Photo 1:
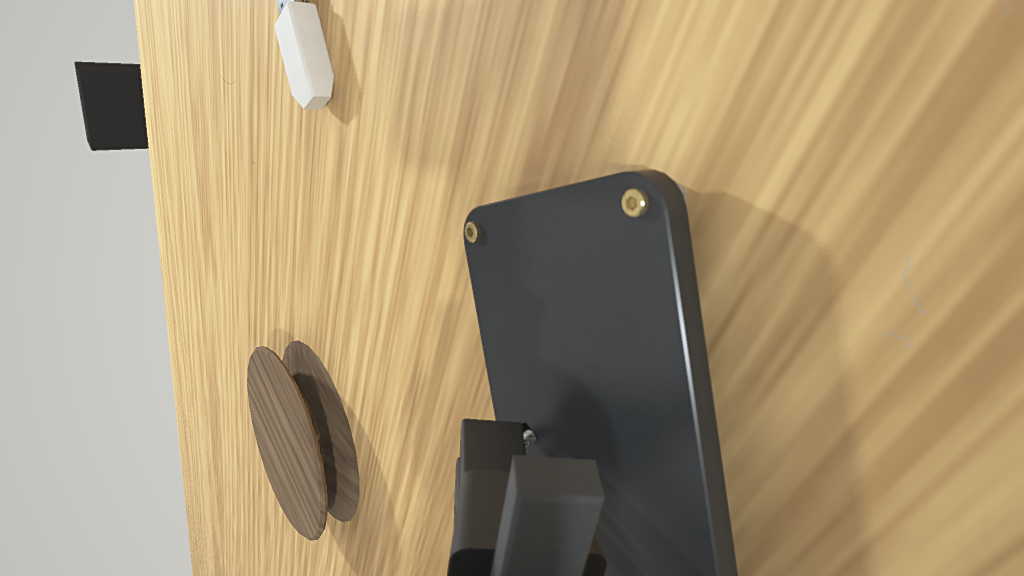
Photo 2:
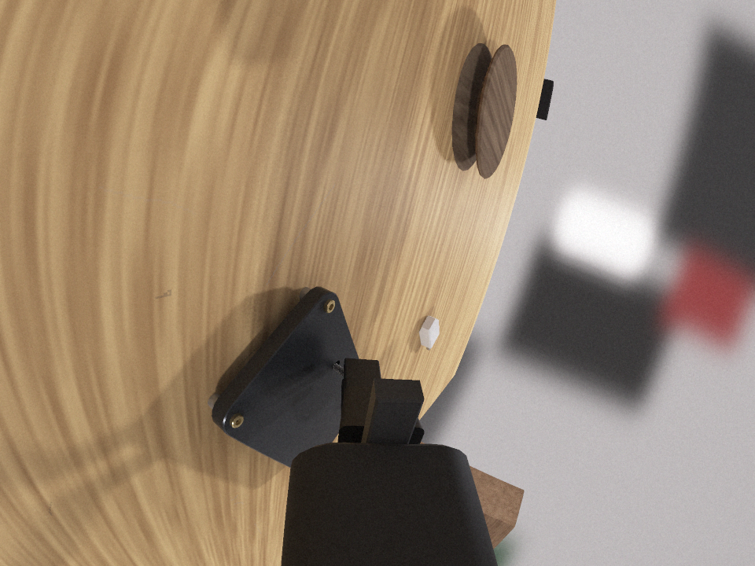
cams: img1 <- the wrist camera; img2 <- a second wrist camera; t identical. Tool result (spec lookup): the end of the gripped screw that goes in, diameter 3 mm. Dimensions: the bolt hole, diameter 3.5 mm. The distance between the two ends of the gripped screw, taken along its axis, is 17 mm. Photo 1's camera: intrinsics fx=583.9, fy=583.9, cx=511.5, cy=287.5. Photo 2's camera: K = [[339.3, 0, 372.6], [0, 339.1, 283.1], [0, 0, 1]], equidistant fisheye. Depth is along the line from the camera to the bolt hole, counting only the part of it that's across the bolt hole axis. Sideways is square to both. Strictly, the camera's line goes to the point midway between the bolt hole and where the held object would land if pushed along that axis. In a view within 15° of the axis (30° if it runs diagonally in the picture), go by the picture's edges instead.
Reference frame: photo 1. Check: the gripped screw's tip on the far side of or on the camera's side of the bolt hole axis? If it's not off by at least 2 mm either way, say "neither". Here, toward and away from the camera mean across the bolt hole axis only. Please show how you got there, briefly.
Photo 1: tip at x=530, y=435, bolt hole at x=526, y=429
Photo 2: tip at x=334, y=366, bolt hole at x=337, y=364
Let g be the gap along the axis, d the offset away from photo 1's camera, and s the offset downward in photo 1
s ≈ 1.7 mm
In photo 1 it looks -0.4 mm out along the axis: 0.82 g + 0.57 d = -0.4
In photo 2 it looks 1.4 mm across the axis (down is positive): -0.99 d + 0.14 s = 1.4
Solving: g = 0.3 mm, d = -1.2 mm
Answer: neither
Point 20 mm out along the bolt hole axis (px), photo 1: x=453, y=463
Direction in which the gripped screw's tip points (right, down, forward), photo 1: [0.69, -0.28, 0.67]
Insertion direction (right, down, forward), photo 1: [0.76, -0.19, 0.62]
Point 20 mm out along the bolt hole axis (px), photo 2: x=379, y=387
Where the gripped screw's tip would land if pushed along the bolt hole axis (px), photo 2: x=334, y=366
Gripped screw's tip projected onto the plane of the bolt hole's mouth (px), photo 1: x=531, y=435
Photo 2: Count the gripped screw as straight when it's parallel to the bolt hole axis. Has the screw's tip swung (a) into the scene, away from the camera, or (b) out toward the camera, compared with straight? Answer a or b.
a
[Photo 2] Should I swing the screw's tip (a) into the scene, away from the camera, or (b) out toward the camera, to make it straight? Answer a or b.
b
